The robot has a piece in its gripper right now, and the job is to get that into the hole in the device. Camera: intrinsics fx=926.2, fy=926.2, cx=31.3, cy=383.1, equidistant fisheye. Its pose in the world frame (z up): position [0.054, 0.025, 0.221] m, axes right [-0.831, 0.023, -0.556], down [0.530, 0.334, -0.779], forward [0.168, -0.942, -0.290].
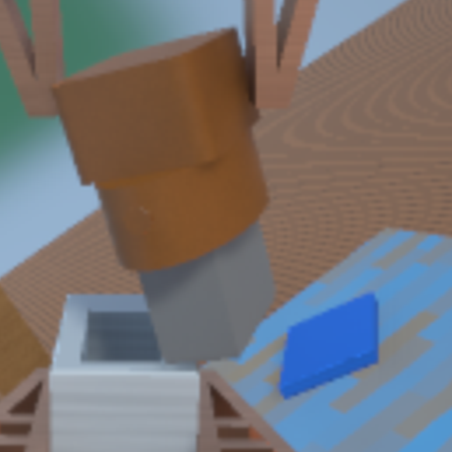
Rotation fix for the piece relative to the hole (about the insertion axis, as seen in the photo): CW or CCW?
CCW
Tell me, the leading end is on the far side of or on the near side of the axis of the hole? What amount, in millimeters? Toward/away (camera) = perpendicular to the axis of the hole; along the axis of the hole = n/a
5 mm to the near side
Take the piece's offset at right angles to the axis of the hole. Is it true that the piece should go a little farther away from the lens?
Yes
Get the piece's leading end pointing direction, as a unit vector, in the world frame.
[0.27, -0.05, -0.96]
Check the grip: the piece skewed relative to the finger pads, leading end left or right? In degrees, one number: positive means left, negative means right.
-13.4
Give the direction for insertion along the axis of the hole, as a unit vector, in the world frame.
[0.53, -0.08, -0.85]
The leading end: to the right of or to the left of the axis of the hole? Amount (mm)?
18 mm right
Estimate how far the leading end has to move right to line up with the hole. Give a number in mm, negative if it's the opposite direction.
-18
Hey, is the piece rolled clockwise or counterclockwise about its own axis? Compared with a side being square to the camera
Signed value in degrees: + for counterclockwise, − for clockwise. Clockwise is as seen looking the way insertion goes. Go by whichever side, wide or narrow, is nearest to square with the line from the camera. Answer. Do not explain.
-22.4
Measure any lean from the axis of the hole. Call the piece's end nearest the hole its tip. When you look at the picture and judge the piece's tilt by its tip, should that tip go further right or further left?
The tip should go further left.
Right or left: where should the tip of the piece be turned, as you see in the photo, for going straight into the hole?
left
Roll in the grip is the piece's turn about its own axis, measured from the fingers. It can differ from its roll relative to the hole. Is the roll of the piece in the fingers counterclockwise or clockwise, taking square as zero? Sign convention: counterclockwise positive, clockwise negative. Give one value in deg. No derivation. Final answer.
-21.9
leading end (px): (224, 329)
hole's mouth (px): (122, 335)
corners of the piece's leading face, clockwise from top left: (210, 305), (274, 298), (239, 358), (167, 364)
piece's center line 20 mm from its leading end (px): (195, 220)
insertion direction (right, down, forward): [0.03, 0.91, 0.41]
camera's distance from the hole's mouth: 16.6 cm
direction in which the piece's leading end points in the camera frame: [0.31, 0.88, 0.37]
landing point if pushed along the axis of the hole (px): (223, 349)
